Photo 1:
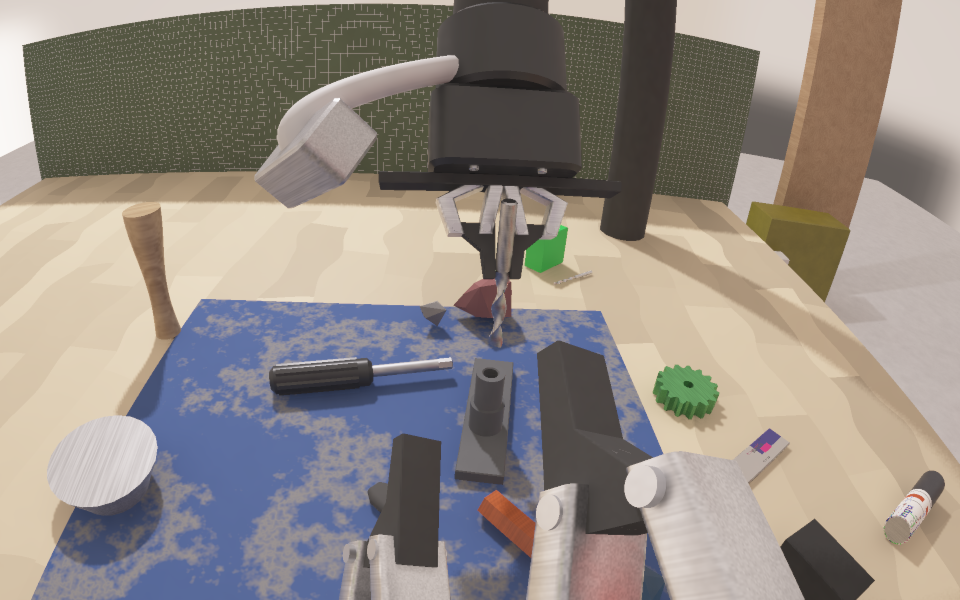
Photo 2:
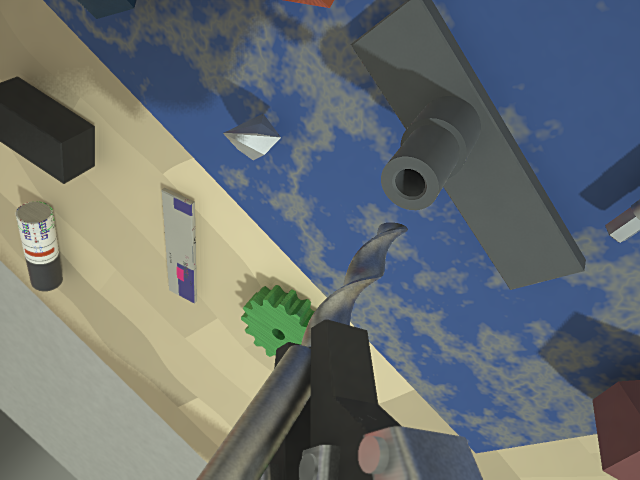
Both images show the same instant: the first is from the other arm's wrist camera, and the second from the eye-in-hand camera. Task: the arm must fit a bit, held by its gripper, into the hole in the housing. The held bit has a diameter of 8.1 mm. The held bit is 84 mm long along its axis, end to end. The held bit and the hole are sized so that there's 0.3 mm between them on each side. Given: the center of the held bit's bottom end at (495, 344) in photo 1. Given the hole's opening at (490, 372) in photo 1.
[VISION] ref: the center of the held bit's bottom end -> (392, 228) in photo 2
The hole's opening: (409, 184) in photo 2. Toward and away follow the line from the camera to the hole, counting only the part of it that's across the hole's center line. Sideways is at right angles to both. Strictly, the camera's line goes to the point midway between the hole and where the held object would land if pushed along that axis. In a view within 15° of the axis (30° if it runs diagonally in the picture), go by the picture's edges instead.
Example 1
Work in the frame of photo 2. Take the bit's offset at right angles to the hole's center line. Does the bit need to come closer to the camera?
Yes.
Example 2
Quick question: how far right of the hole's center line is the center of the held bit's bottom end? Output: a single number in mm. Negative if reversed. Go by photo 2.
3.0
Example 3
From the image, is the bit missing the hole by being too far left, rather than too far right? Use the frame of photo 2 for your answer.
No
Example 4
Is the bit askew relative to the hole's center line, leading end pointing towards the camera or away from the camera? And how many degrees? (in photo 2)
0°
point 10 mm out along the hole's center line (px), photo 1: (492, 358)
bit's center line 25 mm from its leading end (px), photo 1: (499, 305)
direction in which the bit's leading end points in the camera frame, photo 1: [-0.07, 0.86, 0.51]
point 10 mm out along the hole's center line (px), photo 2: (396, 202)
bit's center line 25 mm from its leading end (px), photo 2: (353, 289)
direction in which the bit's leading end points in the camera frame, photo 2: [0.45, -0.55, 0.71]
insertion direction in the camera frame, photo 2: [0.45, -0.55, 0.71]
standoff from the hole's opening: 17.1 mm
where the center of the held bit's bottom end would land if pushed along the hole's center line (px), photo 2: (414, 195)
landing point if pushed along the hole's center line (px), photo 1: (492, 368)
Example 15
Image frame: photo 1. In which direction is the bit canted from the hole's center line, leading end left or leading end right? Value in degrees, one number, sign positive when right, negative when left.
0
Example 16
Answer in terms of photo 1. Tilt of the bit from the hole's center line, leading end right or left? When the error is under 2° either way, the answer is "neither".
neither
